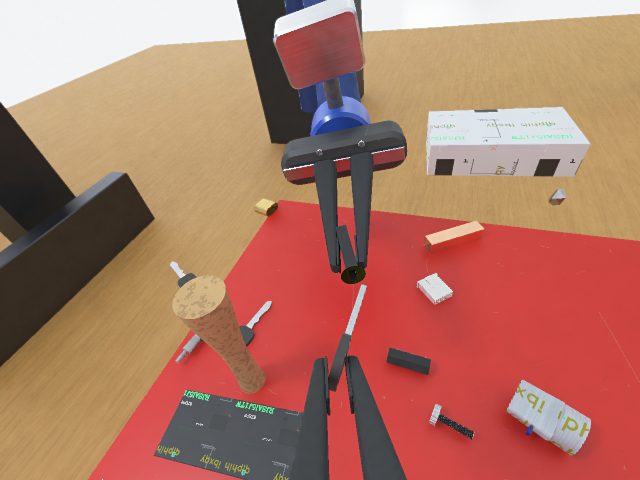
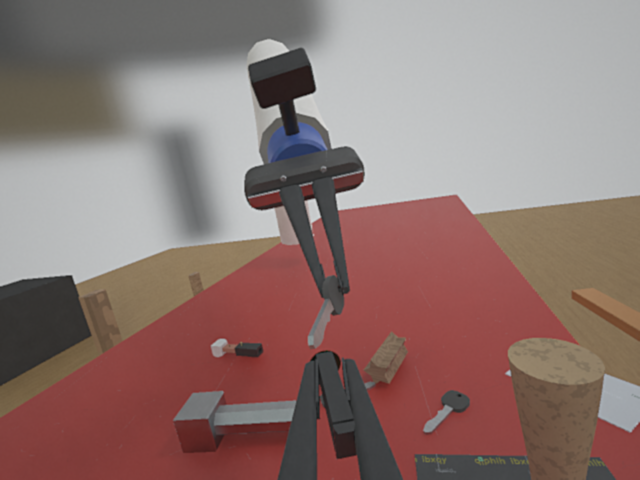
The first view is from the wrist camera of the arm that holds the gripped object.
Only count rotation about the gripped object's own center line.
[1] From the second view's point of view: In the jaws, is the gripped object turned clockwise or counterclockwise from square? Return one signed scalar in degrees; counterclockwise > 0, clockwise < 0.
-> 9.3
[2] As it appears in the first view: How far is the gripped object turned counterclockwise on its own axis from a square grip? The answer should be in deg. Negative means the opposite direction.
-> -9.3
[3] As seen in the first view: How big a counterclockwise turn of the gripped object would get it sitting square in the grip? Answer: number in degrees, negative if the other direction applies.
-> 9.3
